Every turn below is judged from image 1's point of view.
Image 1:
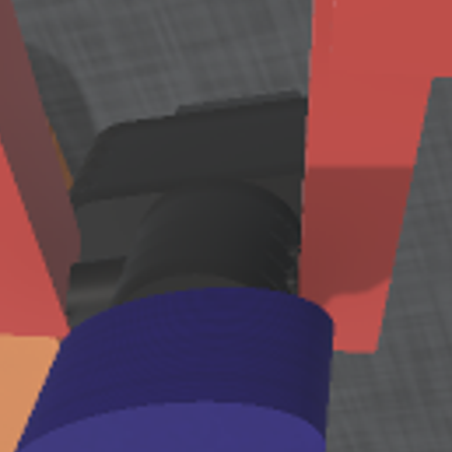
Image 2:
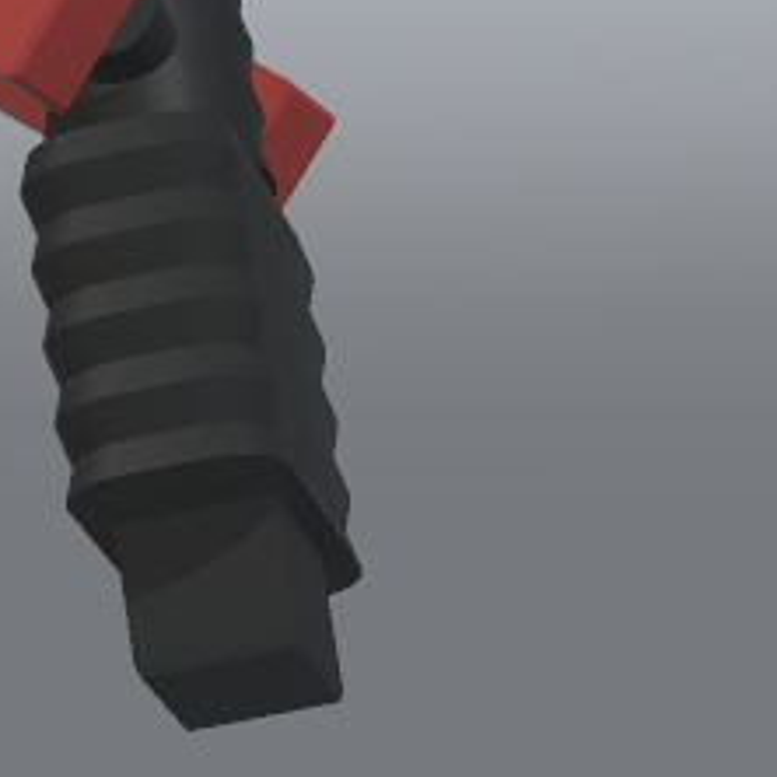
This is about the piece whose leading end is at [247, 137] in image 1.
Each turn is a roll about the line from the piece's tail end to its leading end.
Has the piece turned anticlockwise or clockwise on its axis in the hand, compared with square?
anticlockwise
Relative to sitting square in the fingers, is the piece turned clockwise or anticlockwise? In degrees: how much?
anticlockwise, 12°
